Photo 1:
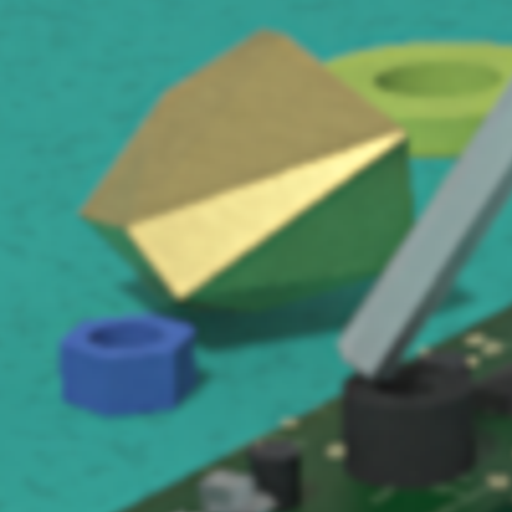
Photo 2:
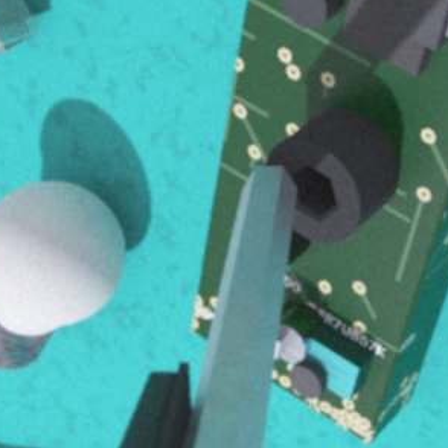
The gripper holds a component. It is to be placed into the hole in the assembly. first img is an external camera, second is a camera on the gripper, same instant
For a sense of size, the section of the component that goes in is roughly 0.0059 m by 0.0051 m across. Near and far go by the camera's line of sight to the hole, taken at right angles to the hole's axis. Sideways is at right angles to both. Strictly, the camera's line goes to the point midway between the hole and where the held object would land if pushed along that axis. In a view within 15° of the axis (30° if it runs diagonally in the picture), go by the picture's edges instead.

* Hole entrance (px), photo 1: (406, 384)
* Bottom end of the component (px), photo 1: (361, 365)
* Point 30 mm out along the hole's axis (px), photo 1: (396, 78)
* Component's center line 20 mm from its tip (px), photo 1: (474, 193)
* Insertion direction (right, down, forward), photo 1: [0.05, 0.96, 0.26]
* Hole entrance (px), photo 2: (311, 192)
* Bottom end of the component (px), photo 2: (270, 187)
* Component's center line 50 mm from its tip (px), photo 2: (228, 417)
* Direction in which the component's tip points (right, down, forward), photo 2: [0.00, -0.44, 0.90]
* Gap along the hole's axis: 1.5 mm
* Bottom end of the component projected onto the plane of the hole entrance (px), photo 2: (278, 181)
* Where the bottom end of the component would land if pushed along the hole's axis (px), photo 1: (362, 380)

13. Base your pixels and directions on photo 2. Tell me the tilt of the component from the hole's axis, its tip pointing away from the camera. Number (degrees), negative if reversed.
31

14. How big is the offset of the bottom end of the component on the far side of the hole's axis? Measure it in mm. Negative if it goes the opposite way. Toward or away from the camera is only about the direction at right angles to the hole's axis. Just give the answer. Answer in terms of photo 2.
3.0

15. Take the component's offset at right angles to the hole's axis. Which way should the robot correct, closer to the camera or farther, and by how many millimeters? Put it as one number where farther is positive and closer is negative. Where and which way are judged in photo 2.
-3.0 mm

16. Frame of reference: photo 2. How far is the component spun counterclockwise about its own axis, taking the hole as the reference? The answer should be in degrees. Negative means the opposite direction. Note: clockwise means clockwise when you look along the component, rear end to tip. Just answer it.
17

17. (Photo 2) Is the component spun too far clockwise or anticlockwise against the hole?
anticlockwise

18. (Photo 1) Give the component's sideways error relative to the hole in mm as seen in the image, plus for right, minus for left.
-4.1 mm

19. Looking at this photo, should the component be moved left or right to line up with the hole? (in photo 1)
It should be moved right.
